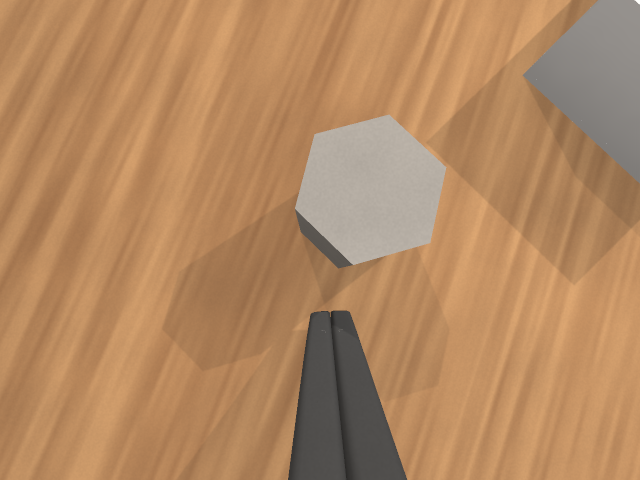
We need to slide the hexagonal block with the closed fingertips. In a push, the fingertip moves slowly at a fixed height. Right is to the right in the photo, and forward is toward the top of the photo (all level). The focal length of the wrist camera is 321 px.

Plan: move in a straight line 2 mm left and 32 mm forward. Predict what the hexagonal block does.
It slides, and turns clockwise by about 20° (seen from above).

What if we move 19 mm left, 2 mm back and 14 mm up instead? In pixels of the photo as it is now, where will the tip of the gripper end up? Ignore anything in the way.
[268, 329]

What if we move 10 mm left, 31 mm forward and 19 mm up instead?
[299, 218]
